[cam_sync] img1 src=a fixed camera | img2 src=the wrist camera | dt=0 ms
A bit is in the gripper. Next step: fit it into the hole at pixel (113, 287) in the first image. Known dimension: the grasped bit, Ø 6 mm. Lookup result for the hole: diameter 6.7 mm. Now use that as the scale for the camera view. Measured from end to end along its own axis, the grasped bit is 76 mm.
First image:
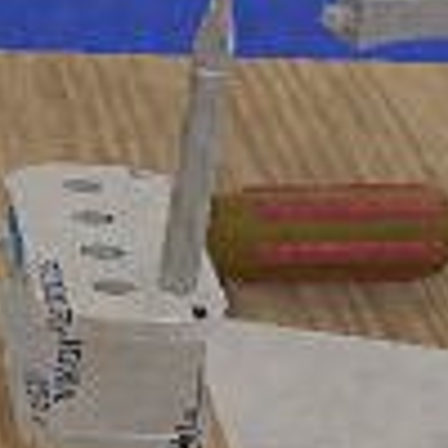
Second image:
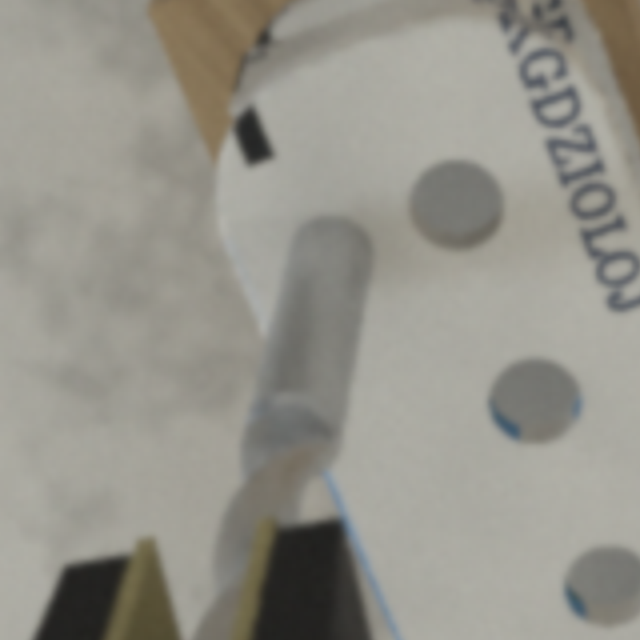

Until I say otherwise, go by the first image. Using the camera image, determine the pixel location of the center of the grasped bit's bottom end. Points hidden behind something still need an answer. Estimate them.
[177, 287]

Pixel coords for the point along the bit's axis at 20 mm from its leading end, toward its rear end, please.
[196, 159]

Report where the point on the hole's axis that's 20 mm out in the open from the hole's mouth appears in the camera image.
[128, 158]

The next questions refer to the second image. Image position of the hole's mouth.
[456, 205]

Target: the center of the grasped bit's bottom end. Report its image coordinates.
[332, 253]

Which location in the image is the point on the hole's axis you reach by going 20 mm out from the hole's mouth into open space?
[455, 302]

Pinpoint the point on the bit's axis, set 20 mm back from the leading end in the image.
[310, 356]

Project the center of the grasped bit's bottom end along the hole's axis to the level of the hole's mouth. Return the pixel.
[332, 252]

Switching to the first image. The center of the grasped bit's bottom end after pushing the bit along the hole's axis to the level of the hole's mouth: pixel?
[176, 289]

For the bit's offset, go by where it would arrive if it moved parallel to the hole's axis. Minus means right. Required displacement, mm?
9.3 mm
